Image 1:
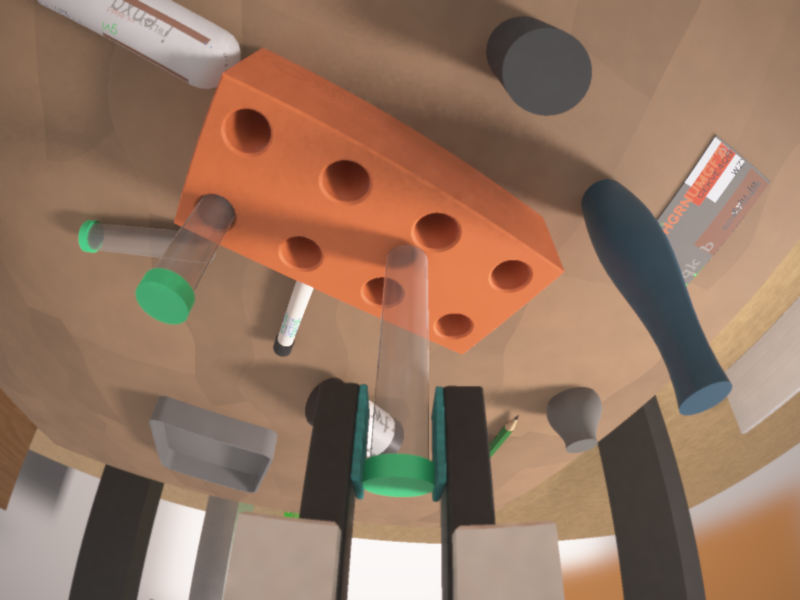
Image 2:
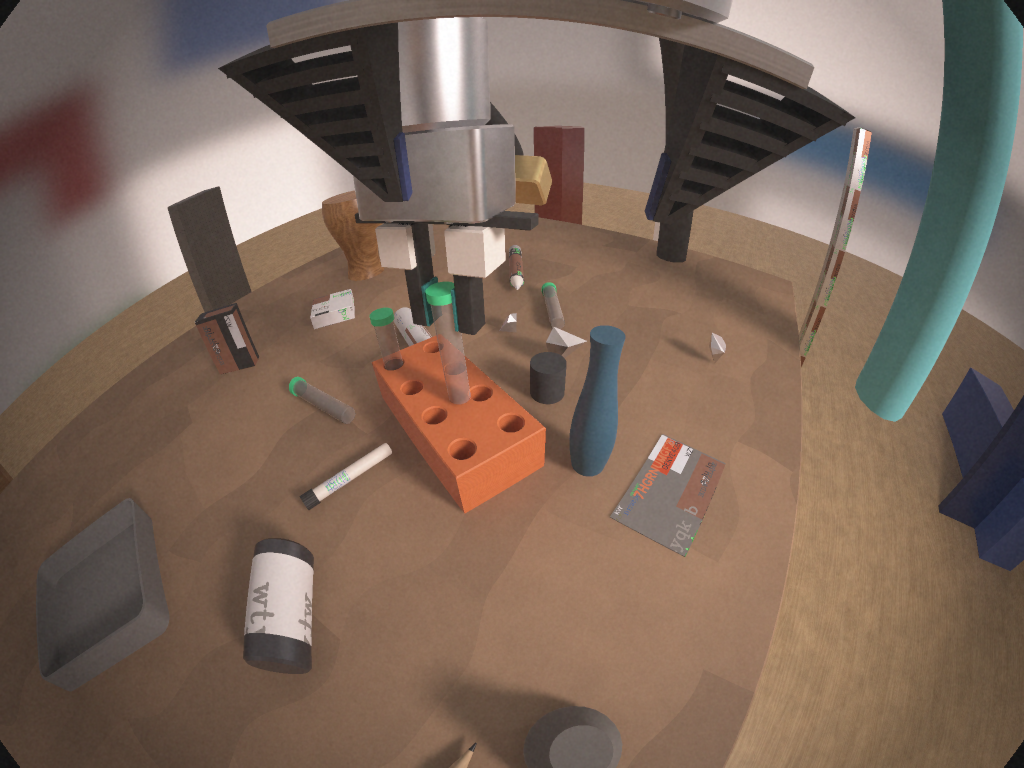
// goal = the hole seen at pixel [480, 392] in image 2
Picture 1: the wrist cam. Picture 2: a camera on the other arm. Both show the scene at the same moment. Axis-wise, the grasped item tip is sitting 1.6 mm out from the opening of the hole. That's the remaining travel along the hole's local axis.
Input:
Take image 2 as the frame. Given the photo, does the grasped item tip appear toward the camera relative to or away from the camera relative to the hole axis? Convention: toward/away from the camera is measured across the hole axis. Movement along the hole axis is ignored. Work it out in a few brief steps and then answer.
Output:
Image 2: tip at [459, 397], hole at [480, 392]
Image 1: tip at [406, 258], hole at [436, 233]
Let g be the gap along the axis, d the offset away from image 2's camera, and s the offset to the right in image 2
s ≈ -14.0 mm
In image 2 it looks -1.7 mm out along the axis: 0.76 g + 0.65 d + 0.02 s = -1.7
In image 1 it looks 8.6 mm out along the axis: 0.59 g - 0.73 d - 0.33 s = 8.6
Solving: g = 1.7 mm, d = -4.1 mm
Answer: toward
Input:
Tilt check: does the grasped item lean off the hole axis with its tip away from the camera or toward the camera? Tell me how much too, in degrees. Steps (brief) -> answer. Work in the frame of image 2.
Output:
Tip at [459, 397]
50 mm back along its center line: [449, 335]
If it were straight, that would be at [450, 334]
The difference has a component of 0.9 px toward the camera
At about 0.9 px/mm, that's 0.9 / 0.9 = 1.0 mm
Its back end leans asin(1.0 / 50) = 1° that way, so its tip points away from the camera
Answer: away, 1°
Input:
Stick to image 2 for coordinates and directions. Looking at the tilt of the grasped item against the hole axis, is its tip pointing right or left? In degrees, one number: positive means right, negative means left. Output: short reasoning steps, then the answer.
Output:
Tip at [459, 397]
50 mm back along its center line: [449, 335]
If it were straight, that would be at [450, 334]
The difference has a component of 1.4 px left
At about 1.7 px/mm, that's 1.4 / 1.7 = 0.8 mm
Its back end leans asin(0.8 / 50) = 1° that way, so its tip points right
Answer: 1
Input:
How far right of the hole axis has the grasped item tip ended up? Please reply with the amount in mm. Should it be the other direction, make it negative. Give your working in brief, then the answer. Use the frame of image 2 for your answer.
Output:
Tip at [459, 397], hole at [480, 392]
Gap along the axis ≈ 1.6 mm
Pushed straight in, it lands at [460, 399]
Its miss has a component of 20.8 px left
Scale that way ≈ 1.48 px/mm
Offset = 20.8 / 1.48 = 14.1 mm
Answer: -14.1
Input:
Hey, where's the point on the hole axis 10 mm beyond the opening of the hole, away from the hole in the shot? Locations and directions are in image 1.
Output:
[437, 251]
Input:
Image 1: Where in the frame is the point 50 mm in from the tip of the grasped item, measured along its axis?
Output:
[402, 380]
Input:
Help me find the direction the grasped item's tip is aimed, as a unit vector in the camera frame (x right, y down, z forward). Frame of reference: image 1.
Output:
[0.04, -0.73, 0.68]
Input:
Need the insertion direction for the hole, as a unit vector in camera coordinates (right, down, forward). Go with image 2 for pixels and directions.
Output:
[0.03, 0.77, 0.64]
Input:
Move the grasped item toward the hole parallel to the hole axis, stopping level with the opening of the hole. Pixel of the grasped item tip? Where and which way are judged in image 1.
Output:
[406, 256]
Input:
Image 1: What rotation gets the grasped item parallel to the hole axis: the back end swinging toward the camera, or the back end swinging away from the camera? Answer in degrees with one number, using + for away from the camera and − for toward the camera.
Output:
-1
